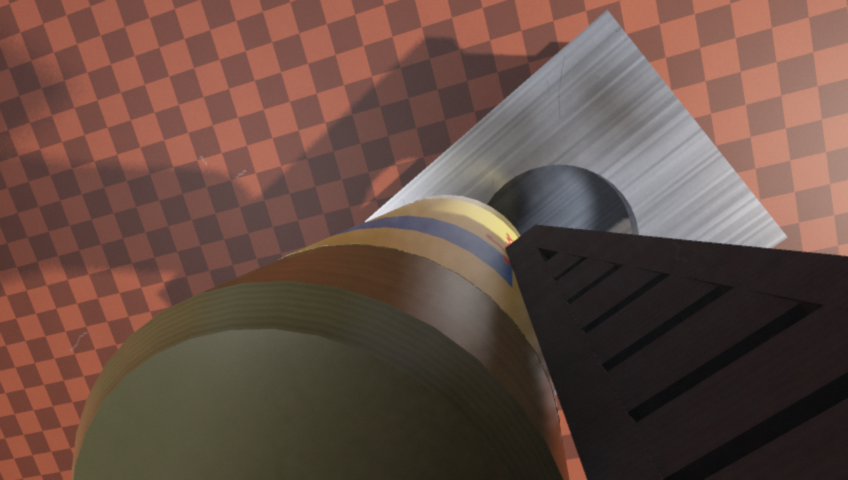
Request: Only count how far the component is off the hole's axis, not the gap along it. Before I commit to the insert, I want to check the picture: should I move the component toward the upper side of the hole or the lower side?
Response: Move it toward the upper side in the picture.

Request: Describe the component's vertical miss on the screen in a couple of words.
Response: Too far down

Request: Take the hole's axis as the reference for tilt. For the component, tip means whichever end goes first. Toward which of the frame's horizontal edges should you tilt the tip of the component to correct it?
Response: Toward the top edge

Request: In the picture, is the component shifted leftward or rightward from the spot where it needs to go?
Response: It's shifted leftward.

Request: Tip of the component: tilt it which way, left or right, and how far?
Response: 3° to the left

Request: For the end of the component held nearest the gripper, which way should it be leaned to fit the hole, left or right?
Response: right

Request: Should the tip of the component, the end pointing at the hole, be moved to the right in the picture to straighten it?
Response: No
